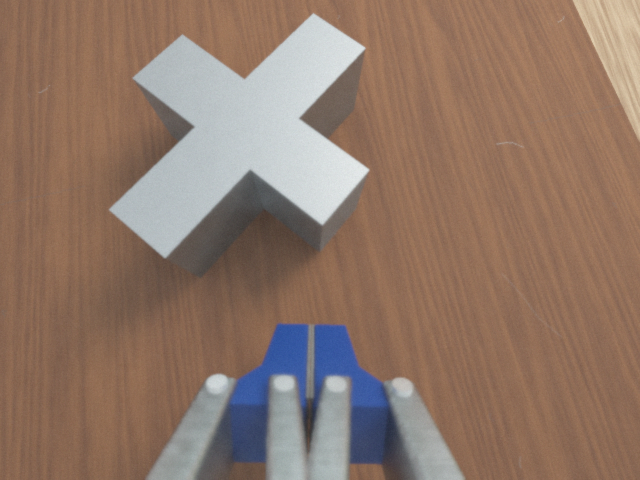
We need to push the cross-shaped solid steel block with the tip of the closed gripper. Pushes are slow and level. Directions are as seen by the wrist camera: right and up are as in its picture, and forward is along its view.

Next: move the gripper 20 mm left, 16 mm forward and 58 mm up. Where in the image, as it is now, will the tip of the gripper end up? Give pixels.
[257, 171]

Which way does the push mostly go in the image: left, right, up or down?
up

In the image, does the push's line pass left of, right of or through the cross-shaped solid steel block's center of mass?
Through it

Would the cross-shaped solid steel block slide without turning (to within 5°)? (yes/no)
yes

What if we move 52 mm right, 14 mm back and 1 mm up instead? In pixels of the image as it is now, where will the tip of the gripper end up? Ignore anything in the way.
[495, 359]

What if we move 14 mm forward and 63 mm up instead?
[312, 158]

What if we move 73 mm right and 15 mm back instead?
[575, 364]
